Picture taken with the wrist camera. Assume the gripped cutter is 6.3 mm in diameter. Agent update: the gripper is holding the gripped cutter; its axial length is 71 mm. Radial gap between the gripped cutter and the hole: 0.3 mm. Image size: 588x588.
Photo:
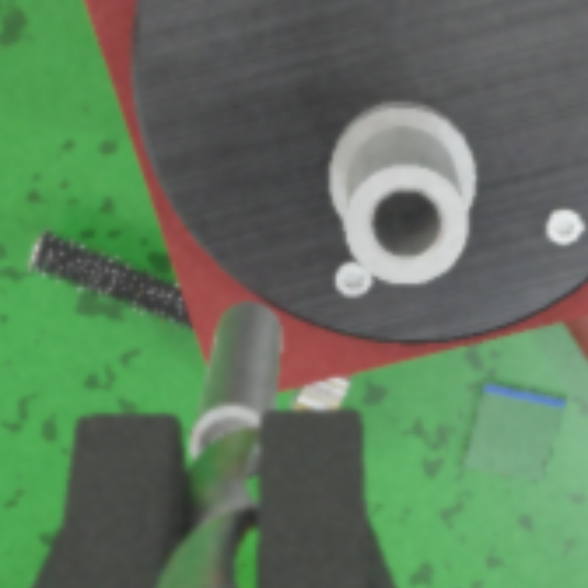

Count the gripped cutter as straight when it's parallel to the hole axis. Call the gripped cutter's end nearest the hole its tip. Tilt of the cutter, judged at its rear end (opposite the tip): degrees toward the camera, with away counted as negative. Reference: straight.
3.5°

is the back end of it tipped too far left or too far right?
right

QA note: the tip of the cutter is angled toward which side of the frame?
Left

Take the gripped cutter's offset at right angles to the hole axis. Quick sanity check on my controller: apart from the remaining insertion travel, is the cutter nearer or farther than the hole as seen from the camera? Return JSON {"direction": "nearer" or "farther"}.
{"direction": "farther"}

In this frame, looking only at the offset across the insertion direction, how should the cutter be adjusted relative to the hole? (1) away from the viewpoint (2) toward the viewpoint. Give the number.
2

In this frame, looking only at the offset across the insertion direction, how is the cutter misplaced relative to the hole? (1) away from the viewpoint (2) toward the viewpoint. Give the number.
1

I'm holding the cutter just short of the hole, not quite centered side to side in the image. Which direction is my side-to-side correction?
Rightward.

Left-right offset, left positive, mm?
14.4 mm
